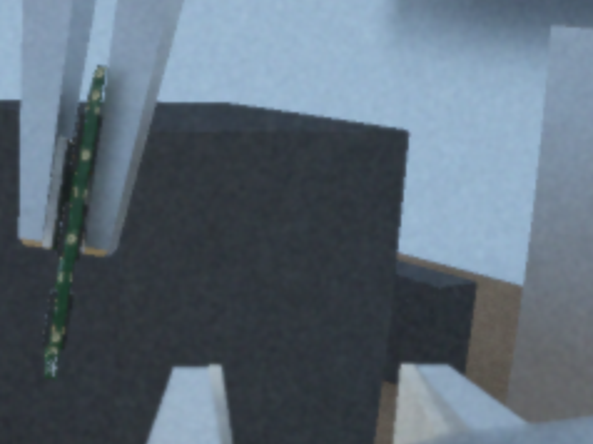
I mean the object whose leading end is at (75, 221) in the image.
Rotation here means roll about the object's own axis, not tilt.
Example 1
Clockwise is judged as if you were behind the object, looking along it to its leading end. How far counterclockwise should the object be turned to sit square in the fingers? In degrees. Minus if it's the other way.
-1
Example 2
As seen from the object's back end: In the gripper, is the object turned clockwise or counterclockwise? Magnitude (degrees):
Counterclockwise, 1°
